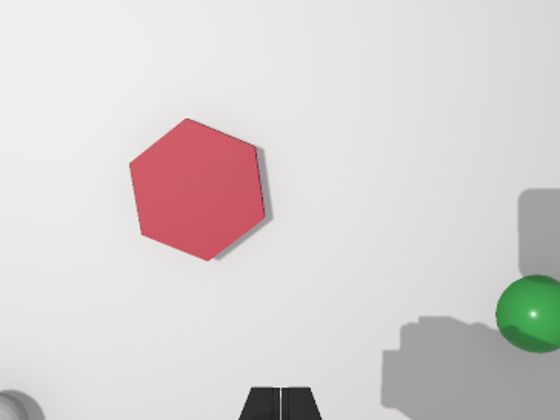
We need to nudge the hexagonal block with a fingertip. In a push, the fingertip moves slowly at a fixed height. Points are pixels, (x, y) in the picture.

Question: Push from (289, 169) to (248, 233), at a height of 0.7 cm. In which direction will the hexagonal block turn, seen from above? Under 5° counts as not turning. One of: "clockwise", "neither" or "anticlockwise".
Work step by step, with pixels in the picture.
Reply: In the picture, it goes mostly down.
The center of mass is at (199, 190).
The push's line passes right of the center of mass.
Pushing down, right of the center of mass, turns it clockwise.
Answer: clockwise
